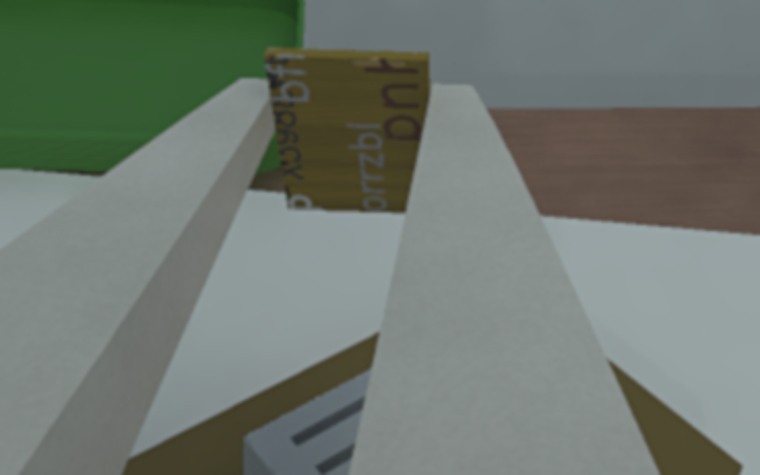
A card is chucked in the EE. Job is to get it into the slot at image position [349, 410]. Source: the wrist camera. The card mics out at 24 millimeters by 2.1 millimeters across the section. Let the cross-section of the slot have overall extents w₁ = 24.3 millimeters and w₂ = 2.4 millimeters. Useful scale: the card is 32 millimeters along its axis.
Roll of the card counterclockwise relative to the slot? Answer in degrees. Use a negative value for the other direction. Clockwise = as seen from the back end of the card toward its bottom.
-43.8
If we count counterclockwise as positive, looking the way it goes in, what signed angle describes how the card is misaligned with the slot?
-43.8°
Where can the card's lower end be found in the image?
(360, 208)
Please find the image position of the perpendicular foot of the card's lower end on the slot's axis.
(364, 221)
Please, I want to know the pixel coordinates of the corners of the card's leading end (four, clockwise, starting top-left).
(290, 201), (433, 206), (432, 215), (288, 210)
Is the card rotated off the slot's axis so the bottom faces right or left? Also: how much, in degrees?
Right, 6.7°
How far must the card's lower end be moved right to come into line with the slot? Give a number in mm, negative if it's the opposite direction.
0.7
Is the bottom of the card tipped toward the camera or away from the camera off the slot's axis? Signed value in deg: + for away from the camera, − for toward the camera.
9.2
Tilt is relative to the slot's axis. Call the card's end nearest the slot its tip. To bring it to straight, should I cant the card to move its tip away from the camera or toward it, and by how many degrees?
Tip toward the camera, 9.2°
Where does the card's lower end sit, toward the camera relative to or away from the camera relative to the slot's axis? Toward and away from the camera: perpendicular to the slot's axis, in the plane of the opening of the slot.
Away
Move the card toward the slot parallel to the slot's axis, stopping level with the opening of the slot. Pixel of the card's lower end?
(346, 396)
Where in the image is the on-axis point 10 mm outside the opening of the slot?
(352, 371)
